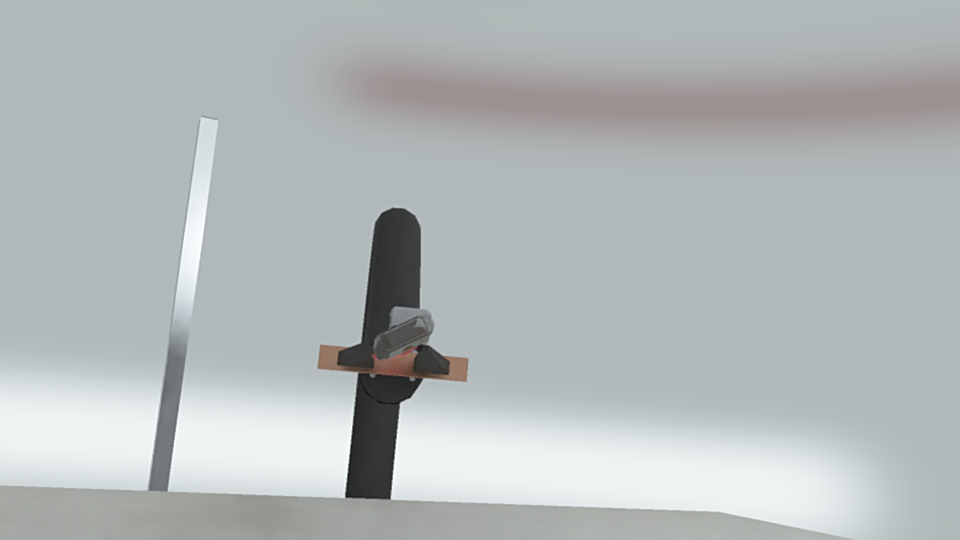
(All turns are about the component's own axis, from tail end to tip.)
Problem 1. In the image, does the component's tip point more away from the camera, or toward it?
Toward
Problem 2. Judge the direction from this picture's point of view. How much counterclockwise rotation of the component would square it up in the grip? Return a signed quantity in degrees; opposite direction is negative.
-31
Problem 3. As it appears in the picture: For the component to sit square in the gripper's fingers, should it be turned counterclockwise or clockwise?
Clockwise
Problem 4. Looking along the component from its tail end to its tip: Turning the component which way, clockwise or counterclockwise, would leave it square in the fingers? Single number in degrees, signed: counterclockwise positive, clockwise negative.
31
